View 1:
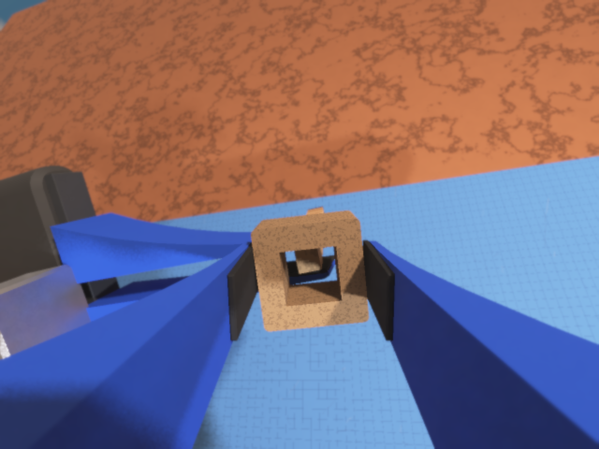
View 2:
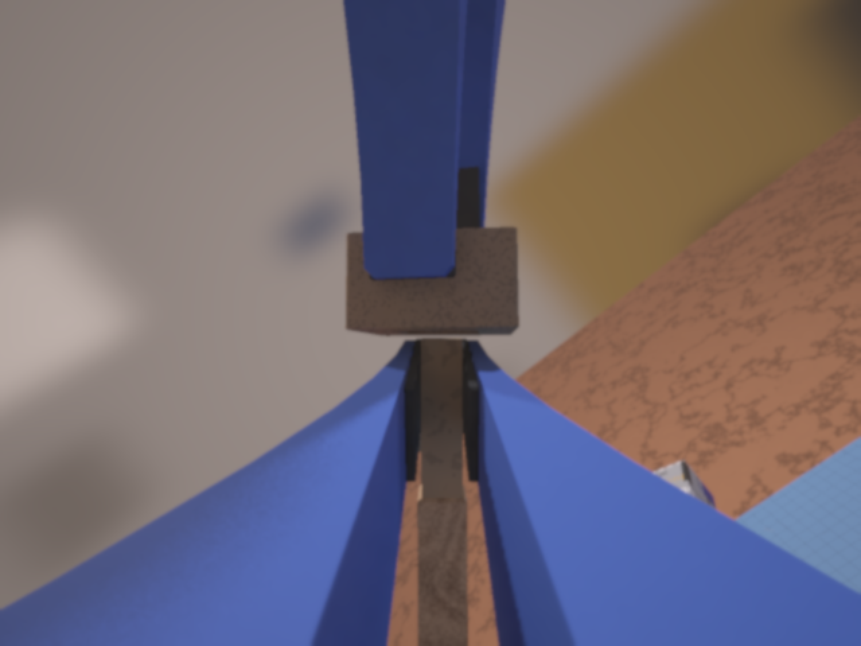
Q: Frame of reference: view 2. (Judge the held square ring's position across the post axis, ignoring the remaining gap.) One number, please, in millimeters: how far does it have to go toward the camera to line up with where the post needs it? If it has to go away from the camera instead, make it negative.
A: +1.2 mm

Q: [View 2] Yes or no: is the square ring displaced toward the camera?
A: No

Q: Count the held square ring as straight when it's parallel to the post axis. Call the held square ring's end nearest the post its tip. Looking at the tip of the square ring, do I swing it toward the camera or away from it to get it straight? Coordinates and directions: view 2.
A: Away

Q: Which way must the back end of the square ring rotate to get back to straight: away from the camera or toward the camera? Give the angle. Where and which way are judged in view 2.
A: Toward the camera, 3.2°

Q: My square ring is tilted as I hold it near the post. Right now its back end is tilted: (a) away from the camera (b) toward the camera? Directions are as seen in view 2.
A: a
